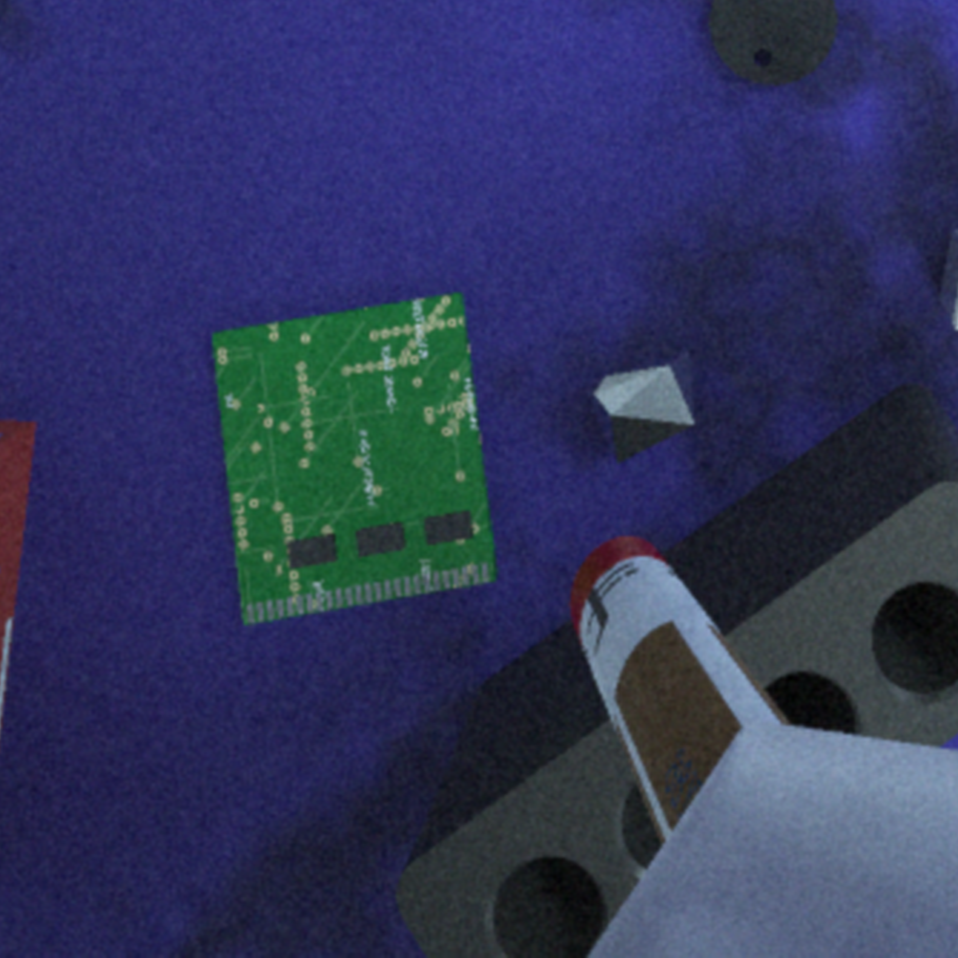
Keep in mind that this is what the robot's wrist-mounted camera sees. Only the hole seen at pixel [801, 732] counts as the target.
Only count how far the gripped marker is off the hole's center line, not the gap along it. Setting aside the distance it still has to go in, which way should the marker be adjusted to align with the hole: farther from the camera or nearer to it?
Farther
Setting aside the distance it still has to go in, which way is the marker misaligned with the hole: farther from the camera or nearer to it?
Nearer
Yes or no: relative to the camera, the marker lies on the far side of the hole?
No
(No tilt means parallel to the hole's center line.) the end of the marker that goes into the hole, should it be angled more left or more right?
right
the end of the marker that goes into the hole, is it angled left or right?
left
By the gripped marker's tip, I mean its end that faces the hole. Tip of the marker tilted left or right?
Left
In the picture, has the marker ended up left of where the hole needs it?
Yes
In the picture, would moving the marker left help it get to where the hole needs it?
No
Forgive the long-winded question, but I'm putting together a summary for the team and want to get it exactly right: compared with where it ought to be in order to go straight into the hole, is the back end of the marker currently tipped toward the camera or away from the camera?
Toward
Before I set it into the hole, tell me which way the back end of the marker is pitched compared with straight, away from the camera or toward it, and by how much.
Toward the camera by 15.7°
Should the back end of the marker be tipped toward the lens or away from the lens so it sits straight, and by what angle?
Away from the lens, 15.7°
